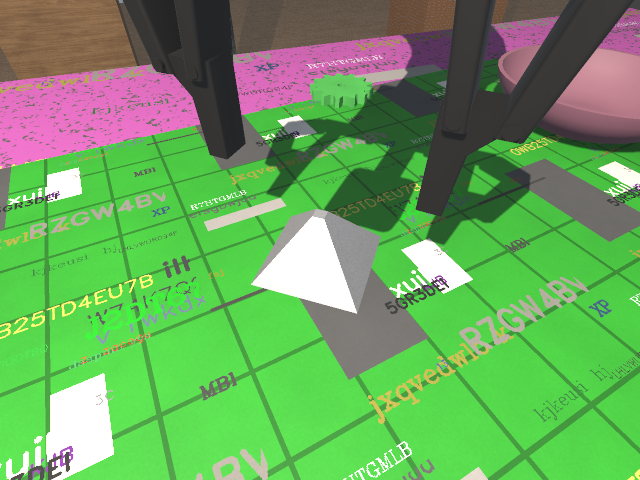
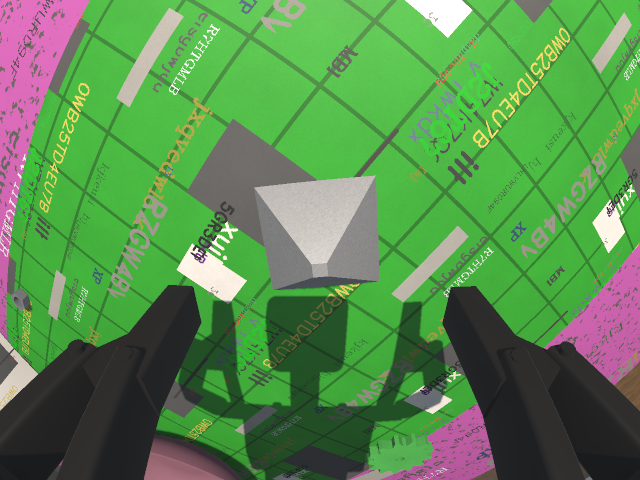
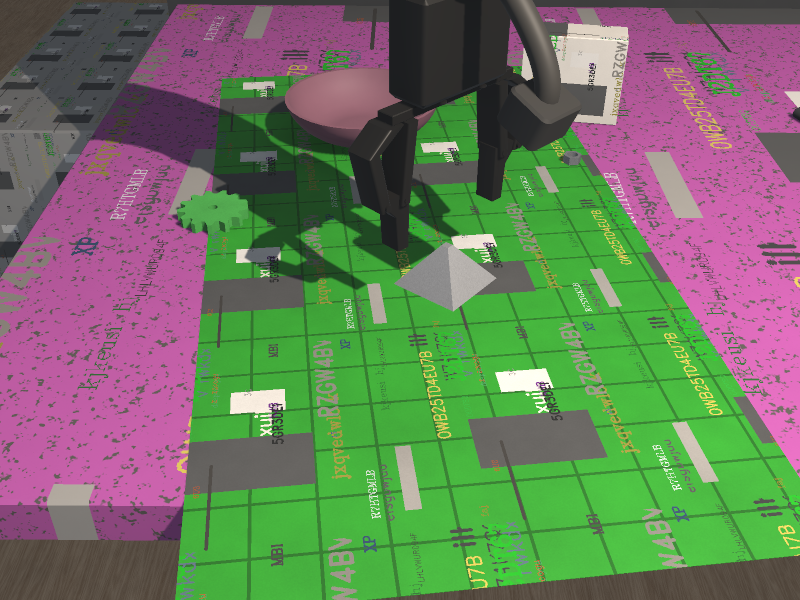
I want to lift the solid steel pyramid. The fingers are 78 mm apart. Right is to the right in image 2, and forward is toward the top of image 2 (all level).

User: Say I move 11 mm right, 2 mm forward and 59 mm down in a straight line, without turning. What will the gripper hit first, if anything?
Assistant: The table
